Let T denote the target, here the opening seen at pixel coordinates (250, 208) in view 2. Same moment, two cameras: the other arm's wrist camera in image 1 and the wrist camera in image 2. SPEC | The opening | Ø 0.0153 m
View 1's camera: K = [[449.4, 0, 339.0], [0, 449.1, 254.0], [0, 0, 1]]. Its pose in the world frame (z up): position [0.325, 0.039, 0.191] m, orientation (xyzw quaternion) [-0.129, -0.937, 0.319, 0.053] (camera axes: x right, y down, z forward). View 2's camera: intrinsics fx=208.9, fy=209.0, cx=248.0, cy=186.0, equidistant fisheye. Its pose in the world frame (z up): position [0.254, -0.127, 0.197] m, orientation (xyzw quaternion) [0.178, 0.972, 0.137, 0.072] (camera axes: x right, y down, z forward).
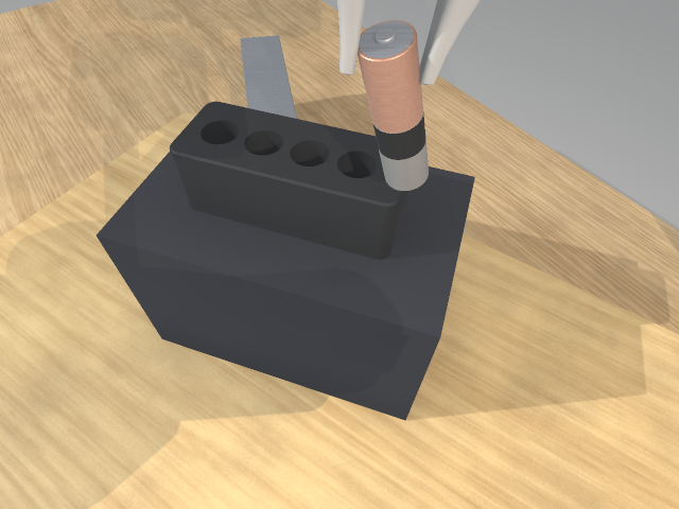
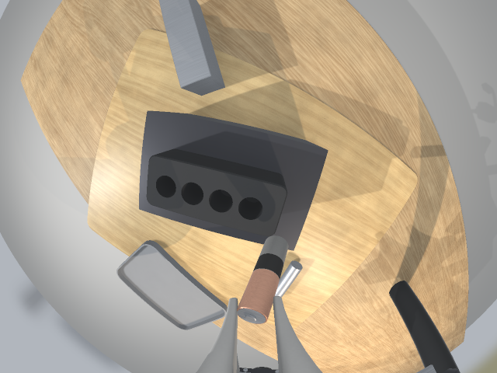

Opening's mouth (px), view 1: (357,164)
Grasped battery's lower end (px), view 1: (406,173)
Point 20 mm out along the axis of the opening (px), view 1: (360,118)
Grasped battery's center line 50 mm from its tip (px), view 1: (385,38)
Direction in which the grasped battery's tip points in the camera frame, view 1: [0.22, 0.48, 0.85]
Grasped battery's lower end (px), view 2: (276,244)
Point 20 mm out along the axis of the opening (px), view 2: (247,223)
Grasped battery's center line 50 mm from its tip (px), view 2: (251,316)
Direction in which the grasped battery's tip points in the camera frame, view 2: [0.31, -0.43, 0.85]
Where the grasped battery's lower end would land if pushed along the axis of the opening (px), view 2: (276,234)
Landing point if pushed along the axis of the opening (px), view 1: (401,201)

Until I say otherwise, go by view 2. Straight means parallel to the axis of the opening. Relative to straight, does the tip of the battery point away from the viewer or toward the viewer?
toward

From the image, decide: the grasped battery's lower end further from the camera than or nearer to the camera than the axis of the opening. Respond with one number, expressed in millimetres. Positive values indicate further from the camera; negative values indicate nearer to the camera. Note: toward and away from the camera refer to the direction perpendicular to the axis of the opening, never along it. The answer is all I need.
17

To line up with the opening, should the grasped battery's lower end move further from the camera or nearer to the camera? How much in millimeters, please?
Nearer, 17 mm

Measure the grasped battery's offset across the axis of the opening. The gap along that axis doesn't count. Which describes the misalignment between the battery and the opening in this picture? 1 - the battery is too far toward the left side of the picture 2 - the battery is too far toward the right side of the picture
2

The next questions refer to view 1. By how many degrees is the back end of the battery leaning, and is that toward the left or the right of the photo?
12.7°, toward the left.

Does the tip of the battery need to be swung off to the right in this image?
No.

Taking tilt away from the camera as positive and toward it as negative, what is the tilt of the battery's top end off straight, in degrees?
-10.3°

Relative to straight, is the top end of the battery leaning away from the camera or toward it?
It leans 10.3 degrees toward the camera.
